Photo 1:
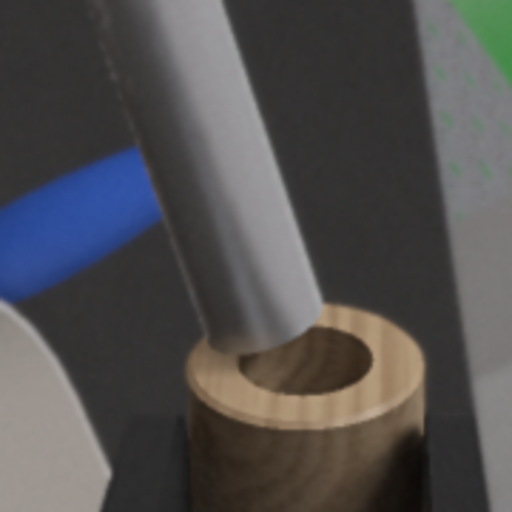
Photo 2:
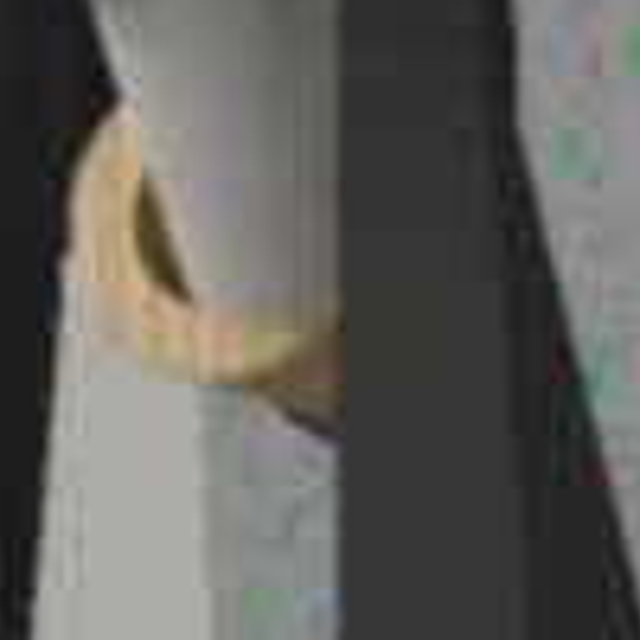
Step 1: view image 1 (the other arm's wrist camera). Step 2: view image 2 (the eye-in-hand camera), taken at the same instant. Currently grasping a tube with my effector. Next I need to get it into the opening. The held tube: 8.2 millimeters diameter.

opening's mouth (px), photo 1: (305, 359)
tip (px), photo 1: (264, 321)
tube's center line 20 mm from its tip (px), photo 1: (173, 57)
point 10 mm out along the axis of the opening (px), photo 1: (303, 227)
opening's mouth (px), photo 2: (217, 215)
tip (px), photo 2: (261, 249)
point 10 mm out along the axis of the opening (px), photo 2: (155, 192)
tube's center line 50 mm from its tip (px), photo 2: (240, 126)
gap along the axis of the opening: 2 mm
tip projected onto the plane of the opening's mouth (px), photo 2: (271, 252)
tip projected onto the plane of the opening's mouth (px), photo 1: (265, 343)
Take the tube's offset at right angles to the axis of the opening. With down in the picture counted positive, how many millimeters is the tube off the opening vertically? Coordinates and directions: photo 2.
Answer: 1 mm
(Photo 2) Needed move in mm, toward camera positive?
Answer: -3 mm
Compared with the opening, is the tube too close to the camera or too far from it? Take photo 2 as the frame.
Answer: Too close
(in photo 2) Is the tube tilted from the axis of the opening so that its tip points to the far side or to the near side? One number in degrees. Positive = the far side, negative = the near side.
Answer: 16
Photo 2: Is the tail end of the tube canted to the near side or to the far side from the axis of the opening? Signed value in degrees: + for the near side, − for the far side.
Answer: 16
